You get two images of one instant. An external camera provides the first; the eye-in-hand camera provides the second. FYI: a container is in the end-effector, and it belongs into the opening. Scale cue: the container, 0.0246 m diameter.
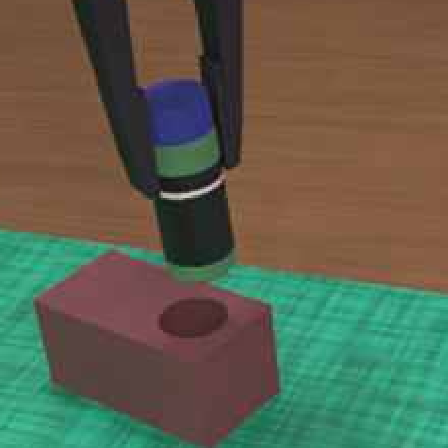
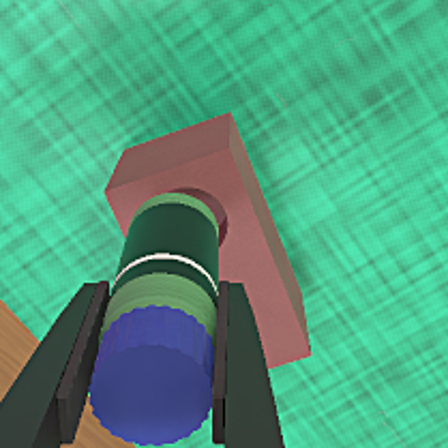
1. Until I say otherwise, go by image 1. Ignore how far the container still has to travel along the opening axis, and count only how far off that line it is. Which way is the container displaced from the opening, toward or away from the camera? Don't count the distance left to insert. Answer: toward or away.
toward
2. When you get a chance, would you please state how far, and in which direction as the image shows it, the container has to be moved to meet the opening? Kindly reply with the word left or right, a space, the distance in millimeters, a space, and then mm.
left 6 mm
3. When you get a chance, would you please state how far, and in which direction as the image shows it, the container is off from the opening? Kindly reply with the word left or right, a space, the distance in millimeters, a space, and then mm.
right 6 mm
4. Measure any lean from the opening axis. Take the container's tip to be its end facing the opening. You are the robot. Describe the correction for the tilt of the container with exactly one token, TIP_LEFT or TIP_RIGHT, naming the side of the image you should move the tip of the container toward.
TIP_LEFT
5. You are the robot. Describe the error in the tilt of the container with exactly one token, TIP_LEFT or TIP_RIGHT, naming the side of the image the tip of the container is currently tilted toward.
TIP_RIGHT
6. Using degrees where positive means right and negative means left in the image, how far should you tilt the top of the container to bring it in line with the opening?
2.0°
